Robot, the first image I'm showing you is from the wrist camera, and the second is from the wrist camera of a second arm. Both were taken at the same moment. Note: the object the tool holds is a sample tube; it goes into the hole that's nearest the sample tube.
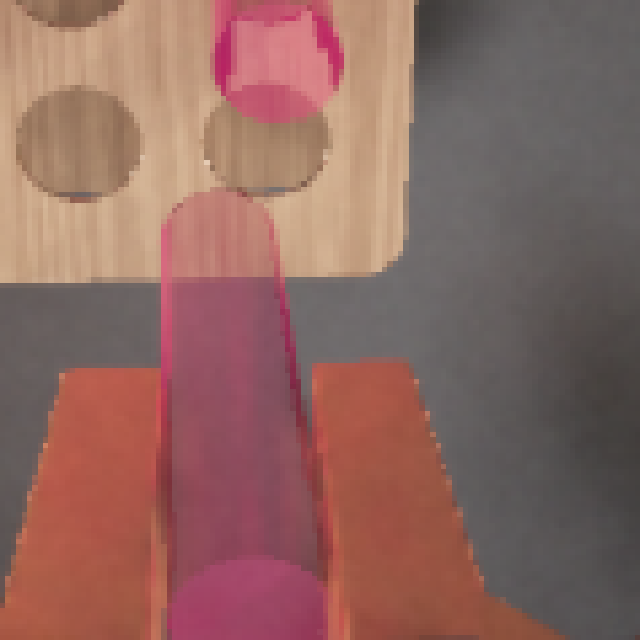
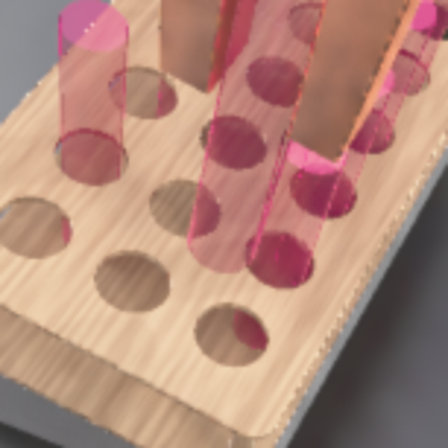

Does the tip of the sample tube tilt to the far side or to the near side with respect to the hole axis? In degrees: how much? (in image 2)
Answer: far side, 1.2°

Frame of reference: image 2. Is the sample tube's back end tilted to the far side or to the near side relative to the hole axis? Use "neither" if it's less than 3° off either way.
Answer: neither

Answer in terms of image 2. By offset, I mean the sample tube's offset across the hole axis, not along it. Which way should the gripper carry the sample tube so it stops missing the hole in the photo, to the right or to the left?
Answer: It should carry it to the right.

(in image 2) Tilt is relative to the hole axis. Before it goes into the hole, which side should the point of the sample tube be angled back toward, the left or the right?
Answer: It should be angled back toward the right.

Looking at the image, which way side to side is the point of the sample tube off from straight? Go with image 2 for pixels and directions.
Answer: Left

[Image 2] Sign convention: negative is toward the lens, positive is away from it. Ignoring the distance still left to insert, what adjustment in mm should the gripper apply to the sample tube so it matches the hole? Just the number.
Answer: -1.2

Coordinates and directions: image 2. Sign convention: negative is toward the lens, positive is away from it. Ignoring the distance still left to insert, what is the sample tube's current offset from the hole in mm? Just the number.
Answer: 1.2

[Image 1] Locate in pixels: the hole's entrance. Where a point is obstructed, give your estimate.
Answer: (266, 141)

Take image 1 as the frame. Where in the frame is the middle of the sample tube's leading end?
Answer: (218, 237)

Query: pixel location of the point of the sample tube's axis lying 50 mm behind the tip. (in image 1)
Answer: (243, 525)

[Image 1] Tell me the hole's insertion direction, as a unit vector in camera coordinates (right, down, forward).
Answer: [-0.05, -0.53, 0.85]

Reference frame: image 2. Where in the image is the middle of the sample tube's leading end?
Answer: (221, 247)

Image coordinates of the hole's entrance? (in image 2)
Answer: (231, 334)

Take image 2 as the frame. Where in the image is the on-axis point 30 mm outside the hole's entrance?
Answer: (256, 243)

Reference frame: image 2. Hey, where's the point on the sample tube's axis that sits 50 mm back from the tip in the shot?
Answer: (280, 27)

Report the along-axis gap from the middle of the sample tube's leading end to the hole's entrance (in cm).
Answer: 2.48 cm

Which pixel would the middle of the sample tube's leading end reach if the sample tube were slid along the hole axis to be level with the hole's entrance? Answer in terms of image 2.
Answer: (204, 322)

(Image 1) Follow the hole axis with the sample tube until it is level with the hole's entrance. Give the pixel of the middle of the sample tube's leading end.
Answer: (217, 146)
